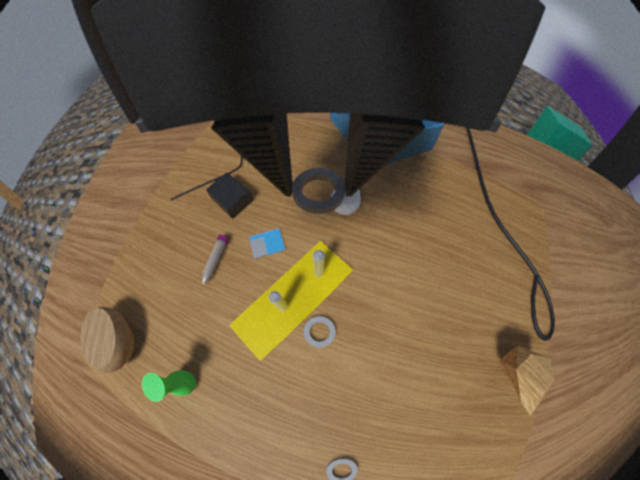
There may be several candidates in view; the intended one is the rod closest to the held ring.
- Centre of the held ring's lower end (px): [318, 192]
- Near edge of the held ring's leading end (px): [318, 214]
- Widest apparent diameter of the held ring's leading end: 52 px
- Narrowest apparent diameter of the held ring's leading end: 41 px
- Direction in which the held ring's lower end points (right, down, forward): [0.00, 0.45, 0.89]
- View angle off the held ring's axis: 38°
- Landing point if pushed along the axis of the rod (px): [319, 243]
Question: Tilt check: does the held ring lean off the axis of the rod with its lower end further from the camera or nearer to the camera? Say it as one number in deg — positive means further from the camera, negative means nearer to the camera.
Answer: -2
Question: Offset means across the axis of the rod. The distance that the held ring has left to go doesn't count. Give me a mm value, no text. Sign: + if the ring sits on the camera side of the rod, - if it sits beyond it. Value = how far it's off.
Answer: -8.4
